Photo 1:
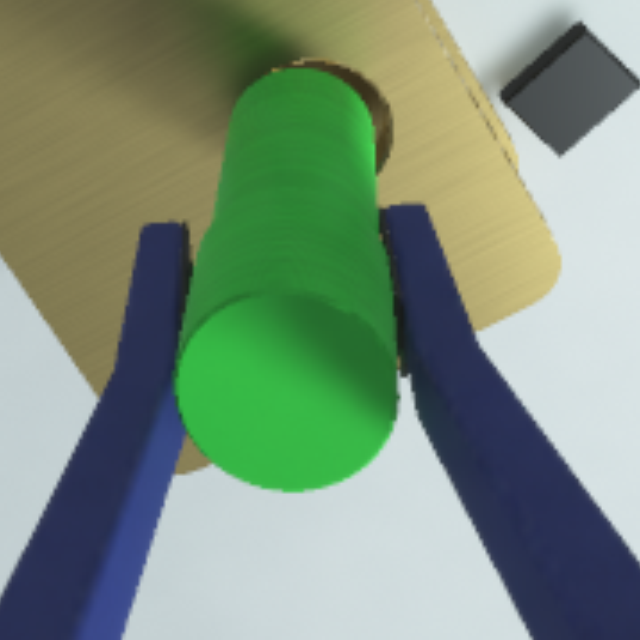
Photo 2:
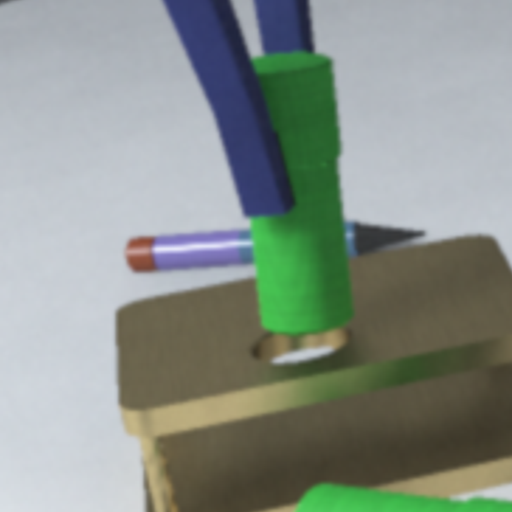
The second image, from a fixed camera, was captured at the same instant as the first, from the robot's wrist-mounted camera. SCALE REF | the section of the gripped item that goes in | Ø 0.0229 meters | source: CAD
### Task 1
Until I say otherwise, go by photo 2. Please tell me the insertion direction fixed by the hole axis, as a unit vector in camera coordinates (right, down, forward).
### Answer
[0.11, 0.93, 0.36]

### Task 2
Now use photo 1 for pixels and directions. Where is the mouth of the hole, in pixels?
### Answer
[314, 132]

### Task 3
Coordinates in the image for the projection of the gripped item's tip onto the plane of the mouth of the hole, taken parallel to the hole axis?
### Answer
[299, 121]

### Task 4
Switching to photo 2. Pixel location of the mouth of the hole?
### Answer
[300, 341]

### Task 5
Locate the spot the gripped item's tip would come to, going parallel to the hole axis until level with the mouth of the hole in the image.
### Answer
[311, 337]

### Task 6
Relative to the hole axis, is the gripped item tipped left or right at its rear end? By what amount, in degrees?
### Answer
5° right

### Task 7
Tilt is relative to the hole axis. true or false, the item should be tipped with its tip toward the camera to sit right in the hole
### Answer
false

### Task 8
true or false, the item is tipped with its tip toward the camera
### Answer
true

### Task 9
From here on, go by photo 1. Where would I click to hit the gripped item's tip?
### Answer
[301, 133]

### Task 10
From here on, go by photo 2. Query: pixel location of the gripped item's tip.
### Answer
[308, 323]

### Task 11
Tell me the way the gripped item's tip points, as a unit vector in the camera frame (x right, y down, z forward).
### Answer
[0.05, 0.95, 0.29]

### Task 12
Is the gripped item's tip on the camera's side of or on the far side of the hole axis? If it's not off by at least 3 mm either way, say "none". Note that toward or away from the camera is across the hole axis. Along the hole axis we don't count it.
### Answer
none

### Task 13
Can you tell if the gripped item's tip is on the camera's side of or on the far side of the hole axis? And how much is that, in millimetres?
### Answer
1.2 mm to the far side

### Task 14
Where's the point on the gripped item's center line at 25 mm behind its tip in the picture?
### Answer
[298, 227]

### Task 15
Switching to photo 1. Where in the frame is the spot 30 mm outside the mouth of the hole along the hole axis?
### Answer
[329, 234]

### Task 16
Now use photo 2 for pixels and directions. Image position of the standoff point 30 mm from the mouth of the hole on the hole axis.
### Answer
[278, 230]

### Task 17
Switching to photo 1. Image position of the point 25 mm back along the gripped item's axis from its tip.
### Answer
[296, 210]

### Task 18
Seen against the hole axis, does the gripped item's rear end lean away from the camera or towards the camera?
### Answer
towards

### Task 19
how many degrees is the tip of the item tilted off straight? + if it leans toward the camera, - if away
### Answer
-3°
